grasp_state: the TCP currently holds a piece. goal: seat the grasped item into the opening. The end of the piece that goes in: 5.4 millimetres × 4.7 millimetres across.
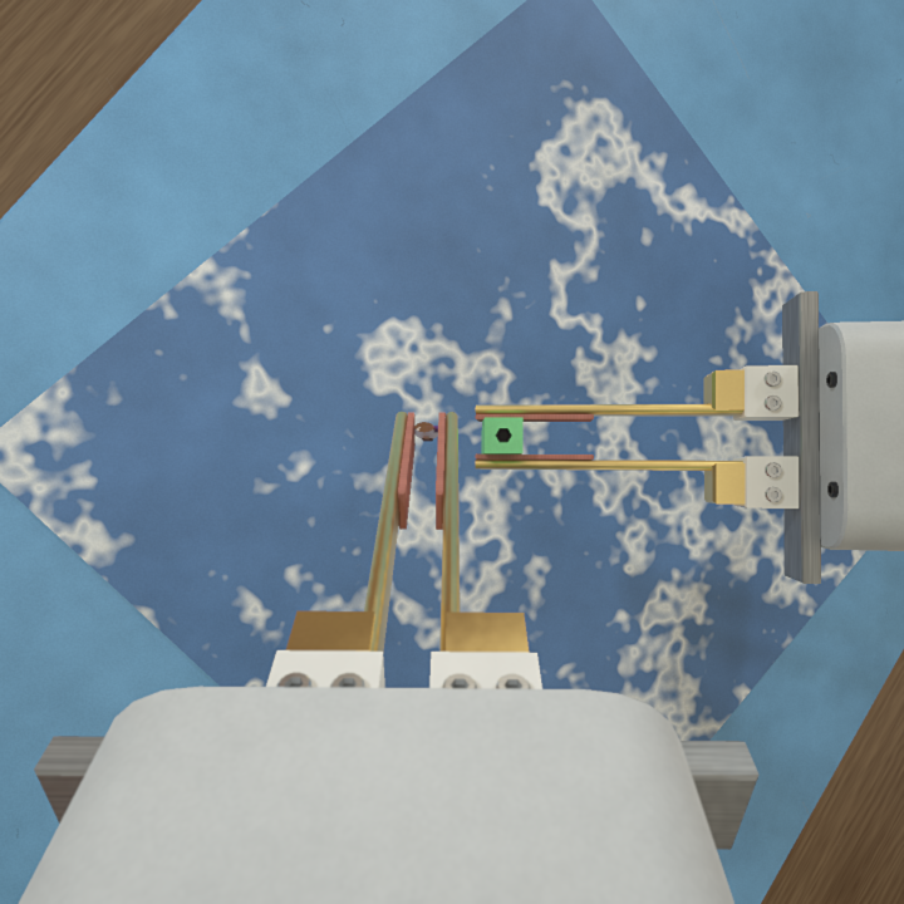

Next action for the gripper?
Shift the piece 25 mm to the right and 1 mm toward the top of the picture. Then slide it straight in.
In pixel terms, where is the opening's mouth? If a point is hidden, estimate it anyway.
(503, 435)
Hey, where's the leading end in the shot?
(428, 434)
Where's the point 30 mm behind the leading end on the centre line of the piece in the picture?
(424, 427)
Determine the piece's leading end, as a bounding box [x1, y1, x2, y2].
[419, 426, 436, 441]
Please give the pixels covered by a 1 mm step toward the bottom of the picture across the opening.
3.0
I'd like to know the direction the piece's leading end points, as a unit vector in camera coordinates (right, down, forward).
[0.00, 0.03, 1.00]
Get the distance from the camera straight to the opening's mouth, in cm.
22.8 cm
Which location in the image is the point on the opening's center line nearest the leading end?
(507, 432)
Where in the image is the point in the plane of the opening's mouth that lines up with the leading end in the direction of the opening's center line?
(429, 436)
